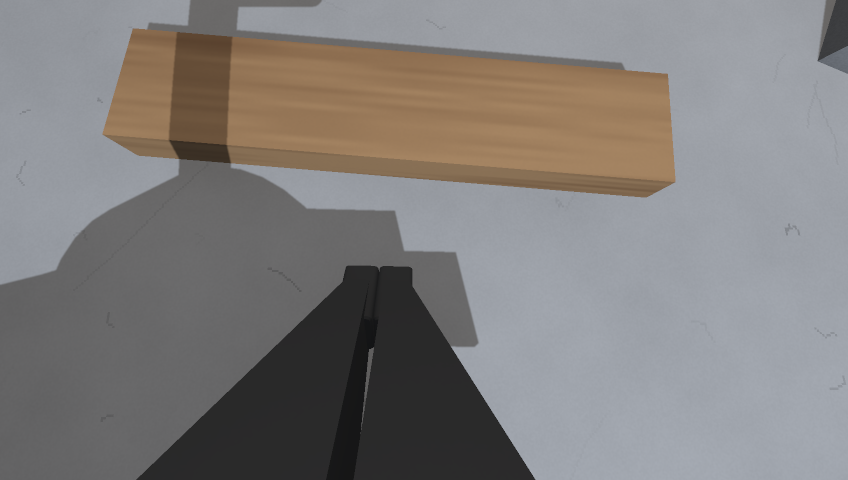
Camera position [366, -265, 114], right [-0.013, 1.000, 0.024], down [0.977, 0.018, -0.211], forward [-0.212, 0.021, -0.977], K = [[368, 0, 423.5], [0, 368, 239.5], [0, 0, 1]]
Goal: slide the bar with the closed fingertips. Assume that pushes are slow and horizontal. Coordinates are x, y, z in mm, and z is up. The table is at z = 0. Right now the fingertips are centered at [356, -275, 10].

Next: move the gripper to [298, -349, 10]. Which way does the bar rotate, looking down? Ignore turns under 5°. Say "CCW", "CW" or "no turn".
CW

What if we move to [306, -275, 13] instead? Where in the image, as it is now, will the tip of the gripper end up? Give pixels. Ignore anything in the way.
[385, 116]

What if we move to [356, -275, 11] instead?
[381, 281]

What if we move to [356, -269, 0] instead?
[403, 285]

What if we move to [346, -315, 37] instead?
[179, 219]

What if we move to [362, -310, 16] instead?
[241, 302]

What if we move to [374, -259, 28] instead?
[443, 356]
